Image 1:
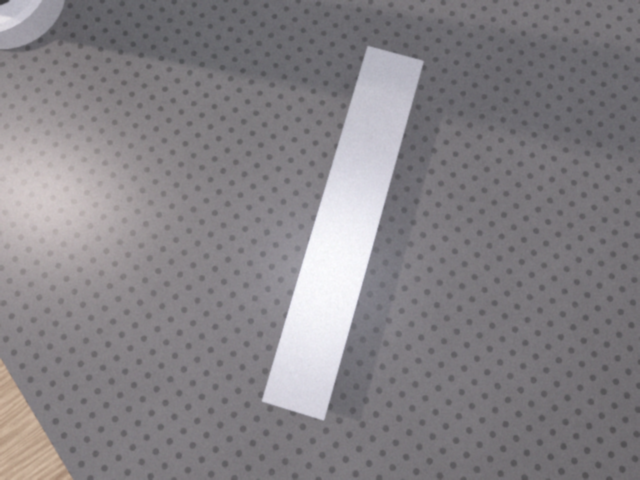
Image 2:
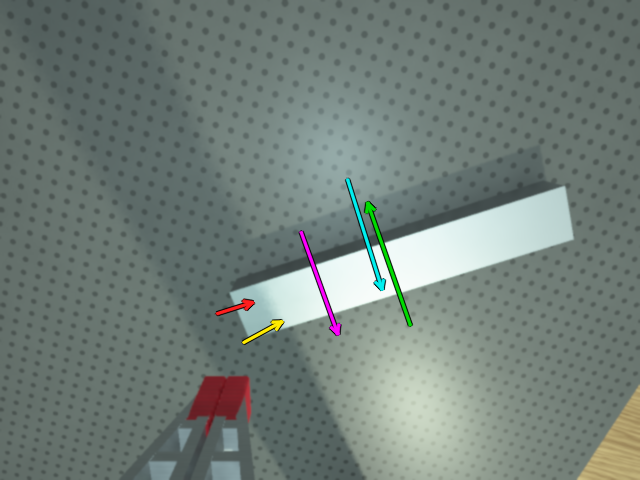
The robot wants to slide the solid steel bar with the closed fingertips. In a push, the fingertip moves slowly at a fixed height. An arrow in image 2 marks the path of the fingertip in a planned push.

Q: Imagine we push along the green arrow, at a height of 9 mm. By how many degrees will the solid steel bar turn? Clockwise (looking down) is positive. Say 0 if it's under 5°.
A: 19
